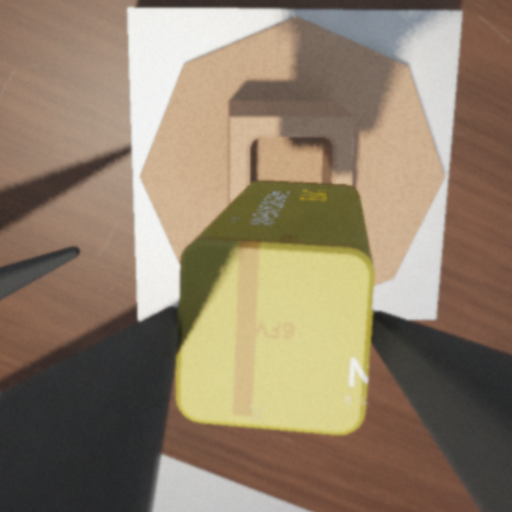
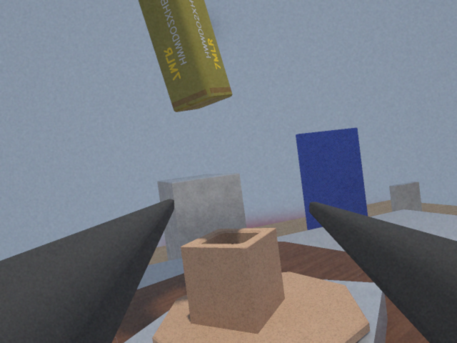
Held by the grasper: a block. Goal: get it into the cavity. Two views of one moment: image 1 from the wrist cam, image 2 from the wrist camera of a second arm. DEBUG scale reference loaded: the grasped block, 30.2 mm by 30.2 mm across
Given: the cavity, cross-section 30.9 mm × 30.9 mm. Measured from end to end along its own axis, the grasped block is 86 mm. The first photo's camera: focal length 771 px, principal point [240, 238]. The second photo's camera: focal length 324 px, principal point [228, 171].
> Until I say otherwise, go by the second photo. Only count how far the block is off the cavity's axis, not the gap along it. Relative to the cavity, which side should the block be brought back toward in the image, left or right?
Right
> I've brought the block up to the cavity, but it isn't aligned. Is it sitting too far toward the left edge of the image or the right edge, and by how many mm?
The left edge, 5.4 mm
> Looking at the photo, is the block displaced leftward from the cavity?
Yes
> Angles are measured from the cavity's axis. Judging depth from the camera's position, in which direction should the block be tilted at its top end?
Away from the camera's position
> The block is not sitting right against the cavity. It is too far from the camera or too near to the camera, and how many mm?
Too near to the camera, by 3.4 mm.
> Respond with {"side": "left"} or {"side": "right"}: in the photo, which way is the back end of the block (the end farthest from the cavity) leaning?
{"side": "left"}
